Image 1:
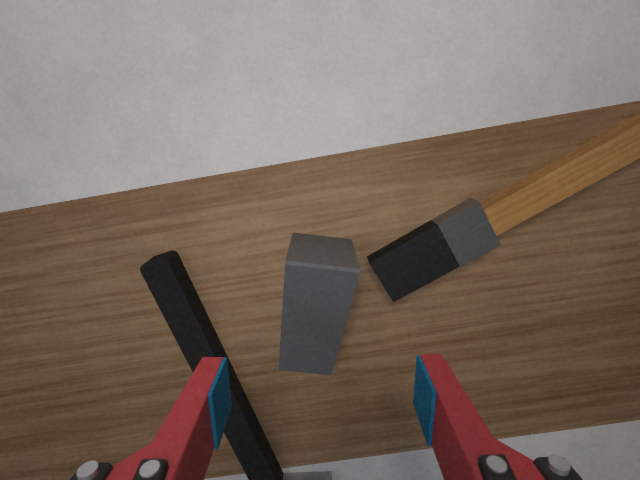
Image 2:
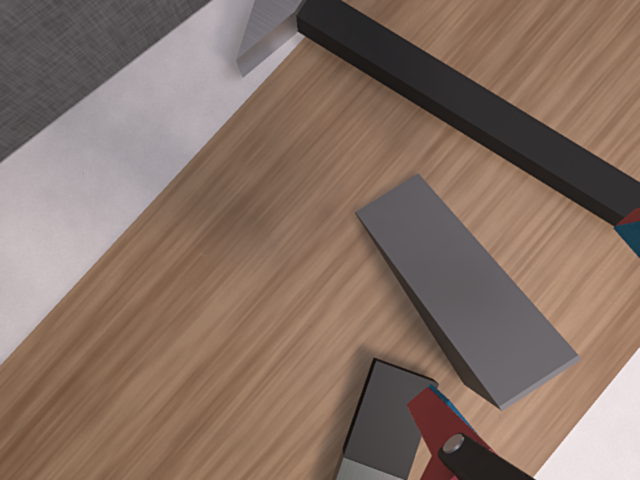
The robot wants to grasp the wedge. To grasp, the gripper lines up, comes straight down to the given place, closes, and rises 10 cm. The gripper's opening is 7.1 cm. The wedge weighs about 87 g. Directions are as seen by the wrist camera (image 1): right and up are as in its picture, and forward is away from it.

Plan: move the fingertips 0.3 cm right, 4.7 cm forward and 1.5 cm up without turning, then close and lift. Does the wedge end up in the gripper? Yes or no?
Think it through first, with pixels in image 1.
Open fingertips: (258, 315) and (396, 314)
Their height above the table: 4.7 cm
Way in: clear.
Between the pads: nothing. They close 0.4 cm short of it.
Answer: No
